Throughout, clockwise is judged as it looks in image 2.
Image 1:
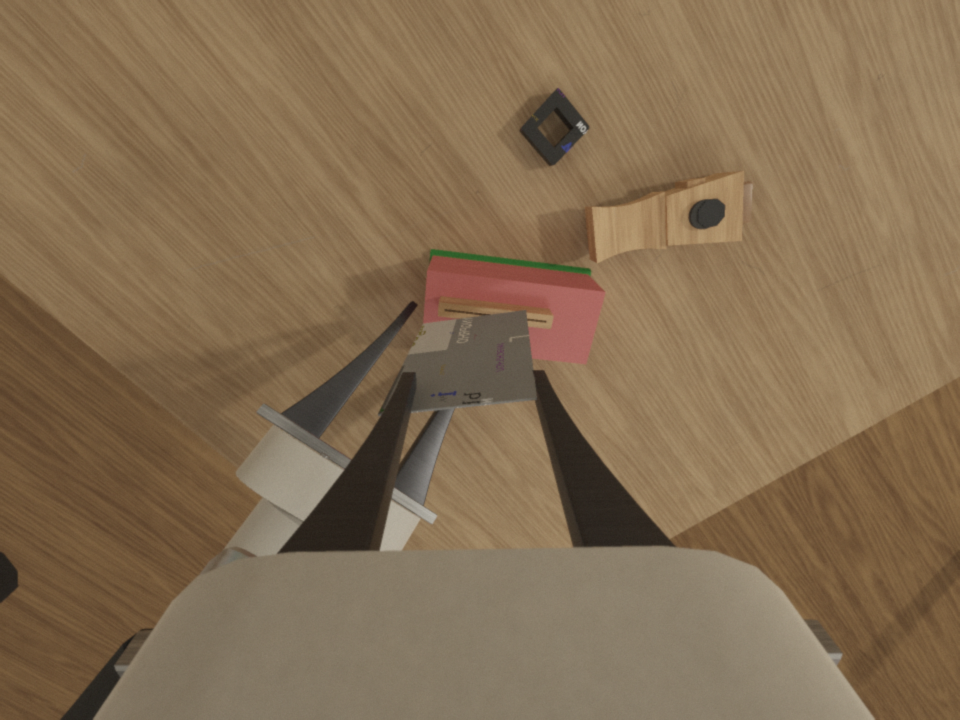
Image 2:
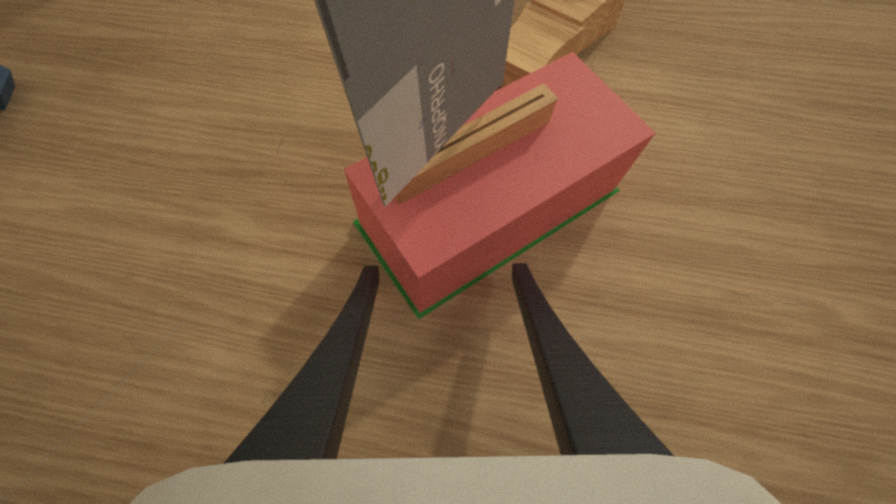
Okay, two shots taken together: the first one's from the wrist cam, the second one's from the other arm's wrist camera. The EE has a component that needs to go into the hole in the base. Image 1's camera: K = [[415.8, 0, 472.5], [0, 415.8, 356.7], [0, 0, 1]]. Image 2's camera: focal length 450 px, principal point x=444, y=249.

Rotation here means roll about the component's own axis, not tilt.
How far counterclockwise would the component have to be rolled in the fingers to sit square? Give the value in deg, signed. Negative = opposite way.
-9
